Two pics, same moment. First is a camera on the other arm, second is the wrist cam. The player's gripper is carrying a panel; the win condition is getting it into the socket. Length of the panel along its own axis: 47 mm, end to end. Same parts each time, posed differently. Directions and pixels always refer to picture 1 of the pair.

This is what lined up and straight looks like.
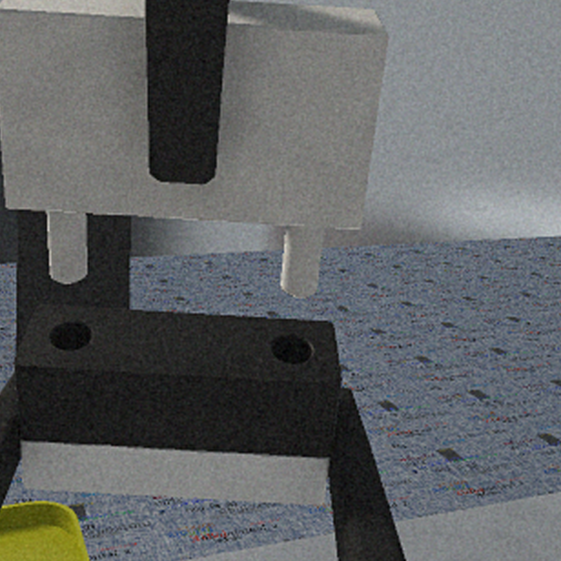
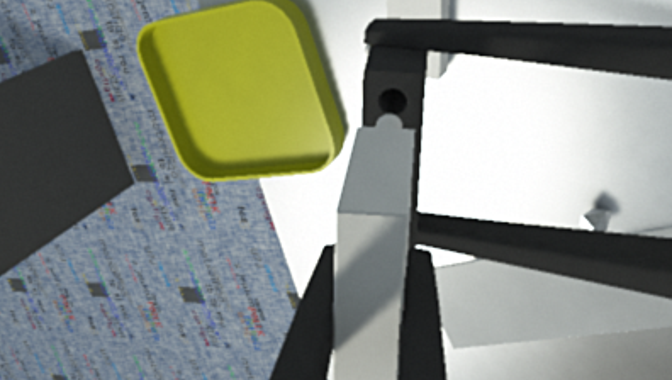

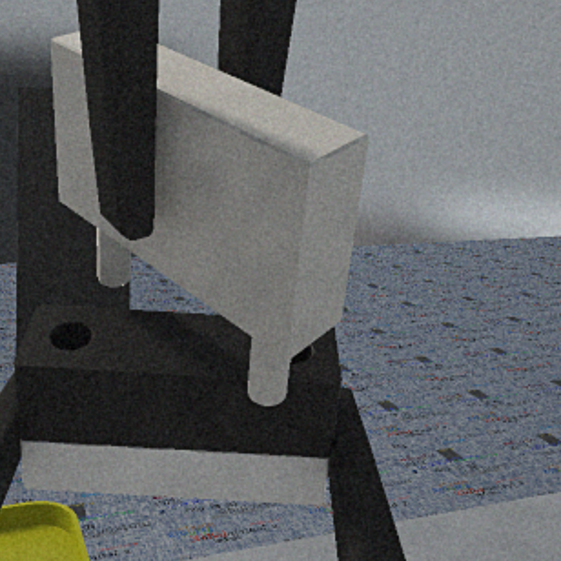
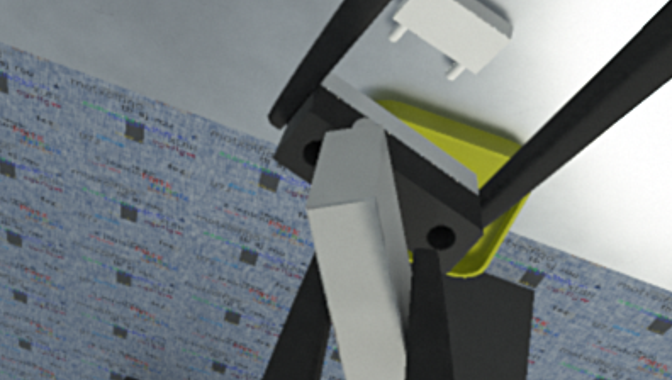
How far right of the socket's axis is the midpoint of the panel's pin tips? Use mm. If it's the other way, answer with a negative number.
0
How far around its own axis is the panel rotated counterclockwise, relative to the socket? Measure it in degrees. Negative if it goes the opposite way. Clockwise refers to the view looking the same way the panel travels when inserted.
-42.7
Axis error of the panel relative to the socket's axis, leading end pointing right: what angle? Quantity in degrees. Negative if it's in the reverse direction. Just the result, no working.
0.1
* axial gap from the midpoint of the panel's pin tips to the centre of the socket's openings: 3 mm

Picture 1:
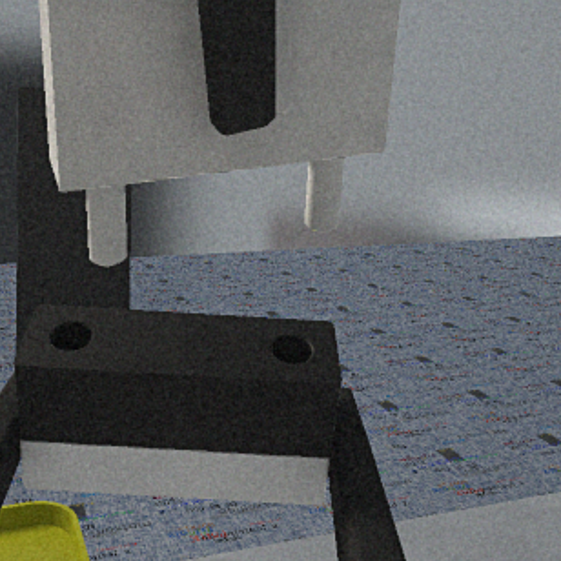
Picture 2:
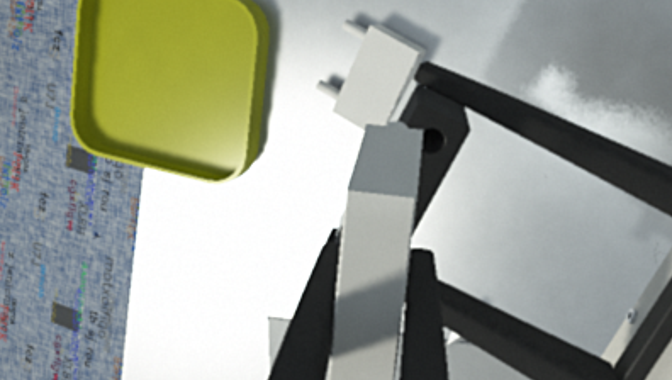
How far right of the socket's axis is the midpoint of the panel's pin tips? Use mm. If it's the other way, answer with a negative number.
6
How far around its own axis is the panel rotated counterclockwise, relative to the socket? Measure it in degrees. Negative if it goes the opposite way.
20.6
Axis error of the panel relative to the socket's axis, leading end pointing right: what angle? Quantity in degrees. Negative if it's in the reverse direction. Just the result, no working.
1.8
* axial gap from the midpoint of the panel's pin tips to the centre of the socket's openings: 17 mm

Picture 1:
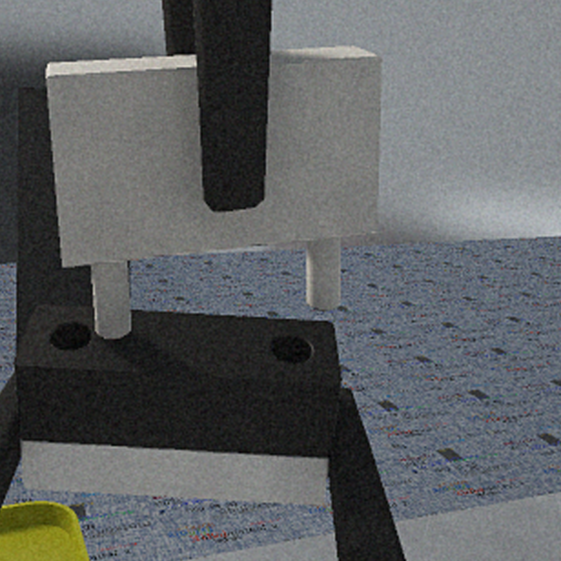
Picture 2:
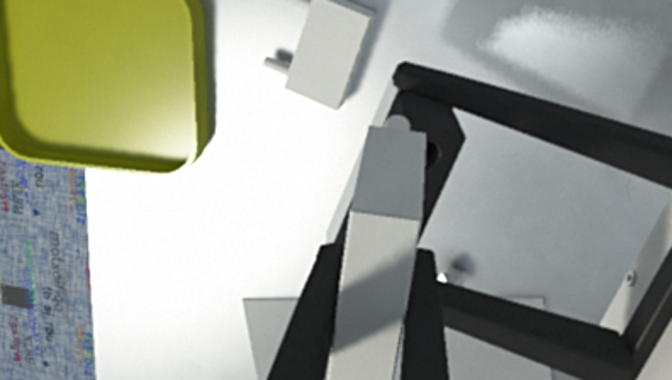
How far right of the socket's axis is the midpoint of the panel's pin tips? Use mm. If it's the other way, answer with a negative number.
7
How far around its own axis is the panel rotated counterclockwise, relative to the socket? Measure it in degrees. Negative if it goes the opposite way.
13.9
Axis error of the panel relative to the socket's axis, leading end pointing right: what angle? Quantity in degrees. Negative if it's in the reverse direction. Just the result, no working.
4.3
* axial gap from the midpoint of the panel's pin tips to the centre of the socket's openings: 1 mm
